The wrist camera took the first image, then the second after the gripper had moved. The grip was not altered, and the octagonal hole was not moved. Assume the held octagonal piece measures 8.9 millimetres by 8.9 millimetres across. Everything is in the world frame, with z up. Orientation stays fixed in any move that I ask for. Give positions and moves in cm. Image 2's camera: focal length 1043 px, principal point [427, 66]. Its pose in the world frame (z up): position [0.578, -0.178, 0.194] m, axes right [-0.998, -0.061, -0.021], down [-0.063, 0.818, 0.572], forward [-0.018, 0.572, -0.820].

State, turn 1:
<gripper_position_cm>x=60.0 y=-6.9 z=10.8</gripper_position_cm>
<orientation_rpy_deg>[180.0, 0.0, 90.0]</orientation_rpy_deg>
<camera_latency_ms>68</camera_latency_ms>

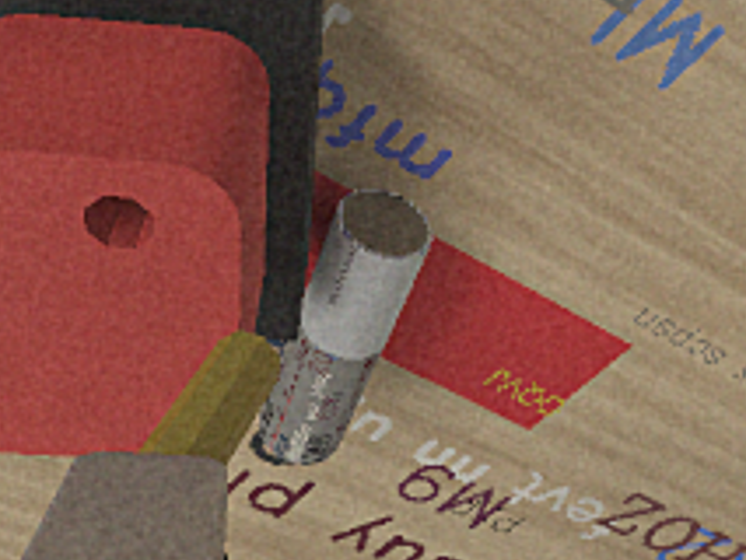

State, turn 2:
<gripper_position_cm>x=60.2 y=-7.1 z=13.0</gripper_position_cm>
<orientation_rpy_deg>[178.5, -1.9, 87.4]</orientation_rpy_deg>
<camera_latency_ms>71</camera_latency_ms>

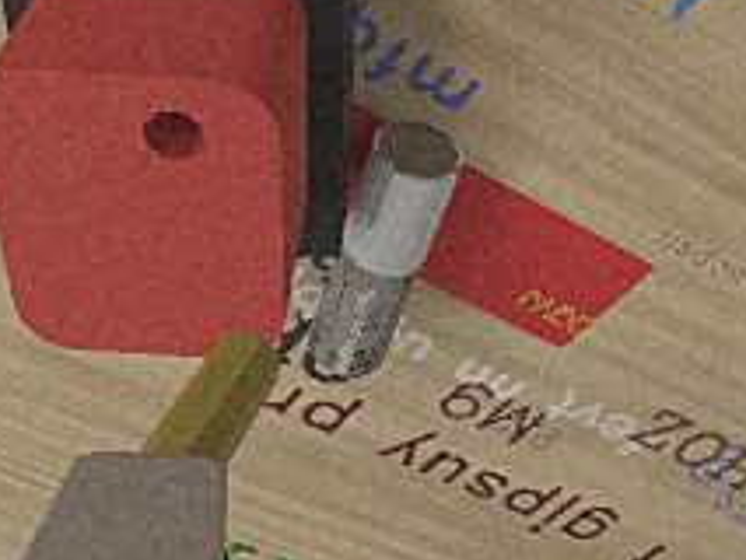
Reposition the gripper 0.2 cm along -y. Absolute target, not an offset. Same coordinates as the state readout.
x=60.2 y=-7.3 z=13.0
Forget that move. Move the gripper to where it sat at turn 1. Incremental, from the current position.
x=-0.2 y=0.2 z=-2.2
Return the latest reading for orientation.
[178.5, -1.9, 87.4]
